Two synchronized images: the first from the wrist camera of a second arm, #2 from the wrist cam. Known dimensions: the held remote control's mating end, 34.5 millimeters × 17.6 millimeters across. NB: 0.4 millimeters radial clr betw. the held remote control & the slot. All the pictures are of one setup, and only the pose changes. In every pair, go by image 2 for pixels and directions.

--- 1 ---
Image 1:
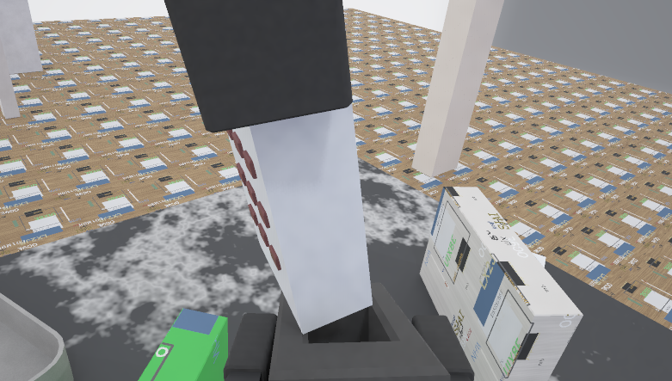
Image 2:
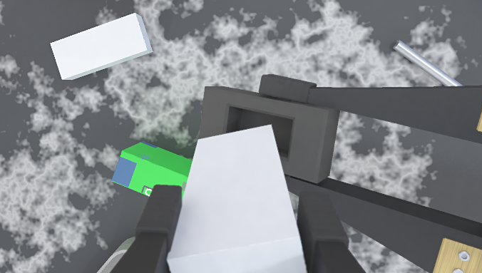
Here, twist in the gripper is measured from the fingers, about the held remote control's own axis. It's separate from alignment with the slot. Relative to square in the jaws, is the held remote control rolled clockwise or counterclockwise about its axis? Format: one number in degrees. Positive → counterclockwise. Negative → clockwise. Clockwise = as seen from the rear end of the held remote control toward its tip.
15
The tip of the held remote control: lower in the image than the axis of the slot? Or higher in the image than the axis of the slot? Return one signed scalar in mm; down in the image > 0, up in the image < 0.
6.2
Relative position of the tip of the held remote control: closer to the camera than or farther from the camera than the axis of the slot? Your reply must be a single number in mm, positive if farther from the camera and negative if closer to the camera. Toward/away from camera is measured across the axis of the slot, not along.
5.4
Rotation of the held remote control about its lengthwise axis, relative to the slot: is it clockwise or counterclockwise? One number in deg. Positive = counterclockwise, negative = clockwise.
17
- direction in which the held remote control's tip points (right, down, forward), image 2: [0.04, -0.28, 0.96]

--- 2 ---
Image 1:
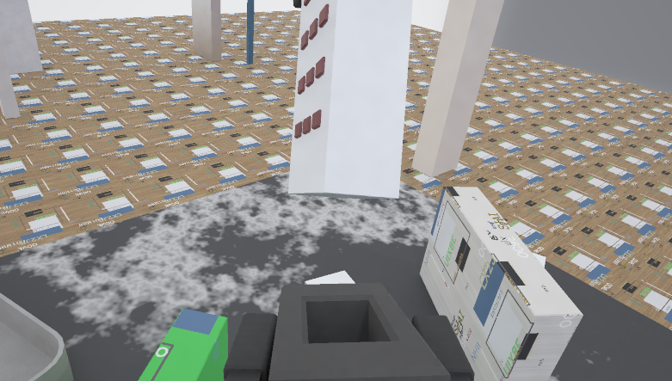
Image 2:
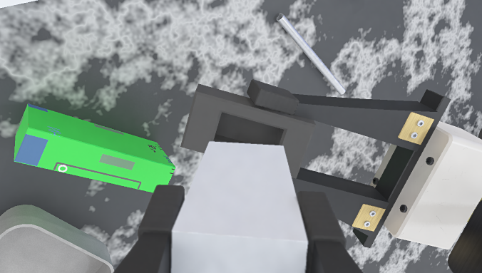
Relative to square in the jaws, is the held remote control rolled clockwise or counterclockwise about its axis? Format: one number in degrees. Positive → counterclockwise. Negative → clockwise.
0
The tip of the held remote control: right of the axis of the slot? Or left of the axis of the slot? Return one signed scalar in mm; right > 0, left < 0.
-2.3
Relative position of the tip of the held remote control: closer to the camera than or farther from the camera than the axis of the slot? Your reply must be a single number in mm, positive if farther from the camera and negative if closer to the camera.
0.3
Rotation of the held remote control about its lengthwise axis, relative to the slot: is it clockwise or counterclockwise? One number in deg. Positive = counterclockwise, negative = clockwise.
14
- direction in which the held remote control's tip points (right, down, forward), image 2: [0.08, -0.18, 0.98]

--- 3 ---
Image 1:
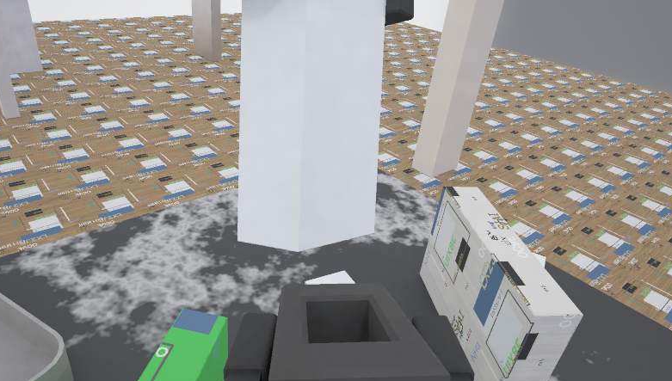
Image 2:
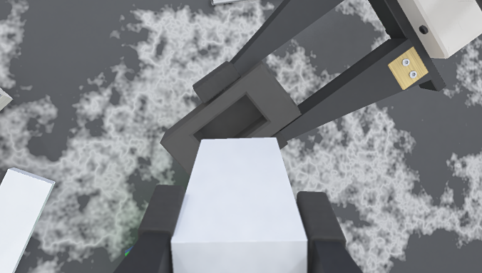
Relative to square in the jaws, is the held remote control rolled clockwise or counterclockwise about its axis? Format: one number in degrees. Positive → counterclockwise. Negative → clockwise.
4
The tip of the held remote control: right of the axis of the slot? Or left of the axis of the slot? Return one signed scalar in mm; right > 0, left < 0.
4.9
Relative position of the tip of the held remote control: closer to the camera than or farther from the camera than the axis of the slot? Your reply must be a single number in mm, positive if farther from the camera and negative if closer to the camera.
6.1
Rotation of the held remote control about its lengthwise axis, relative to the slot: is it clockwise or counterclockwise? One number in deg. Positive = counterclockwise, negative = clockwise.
-37
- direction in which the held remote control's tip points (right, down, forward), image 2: [0.04, -0.22, 0.97]
